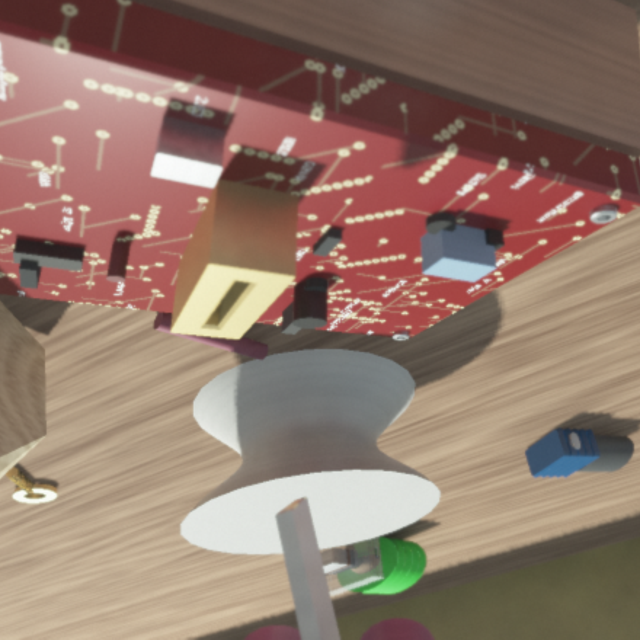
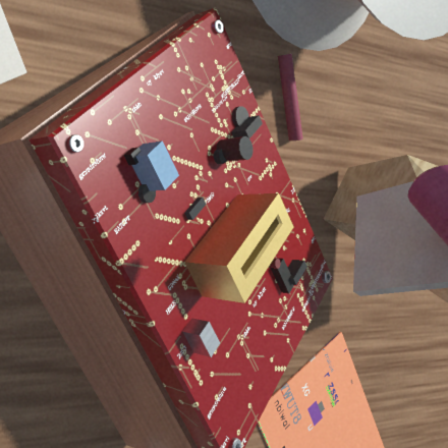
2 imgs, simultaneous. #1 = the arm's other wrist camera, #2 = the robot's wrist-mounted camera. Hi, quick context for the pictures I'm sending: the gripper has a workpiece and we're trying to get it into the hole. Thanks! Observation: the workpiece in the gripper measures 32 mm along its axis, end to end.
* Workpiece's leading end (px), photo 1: [292, 503]
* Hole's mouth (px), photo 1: [226, 307]
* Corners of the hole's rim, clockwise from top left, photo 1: [236, 281], [252, 283], [217, 329], [204, 327]
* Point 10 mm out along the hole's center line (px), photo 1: [221, 367]
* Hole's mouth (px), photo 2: [262, 245]
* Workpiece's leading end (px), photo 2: [357, 243]
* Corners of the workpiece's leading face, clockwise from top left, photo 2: [356, 196], [362, 200], [359, 296], [352, 291]
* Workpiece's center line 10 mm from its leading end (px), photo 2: [403, 235]
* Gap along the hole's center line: 30.8 mm
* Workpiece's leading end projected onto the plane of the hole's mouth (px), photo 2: [234, 238]
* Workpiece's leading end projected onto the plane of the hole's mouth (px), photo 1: [300, 296]
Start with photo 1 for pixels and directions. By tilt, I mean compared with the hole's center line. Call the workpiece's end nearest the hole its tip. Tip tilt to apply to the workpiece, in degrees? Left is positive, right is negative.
-15.6°
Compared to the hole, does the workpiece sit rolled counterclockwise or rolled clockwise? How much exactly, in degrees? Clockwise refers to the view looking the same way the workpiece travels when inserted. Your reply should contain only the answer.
24.4° counterclockwise
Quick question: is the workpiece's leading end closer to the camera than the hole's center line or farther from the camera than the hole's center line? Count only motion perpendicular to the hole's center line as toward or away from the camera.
Closer
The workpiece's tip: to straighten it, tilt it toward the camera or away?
Away, by 3.9°.
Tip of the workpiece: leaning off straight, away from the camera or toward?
Toward
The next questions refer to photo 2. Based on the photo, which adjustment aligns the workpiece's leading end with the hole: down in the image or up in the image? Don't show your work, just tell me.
Down
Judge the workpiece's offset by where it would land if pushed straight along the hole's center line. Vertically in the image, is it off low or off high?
High
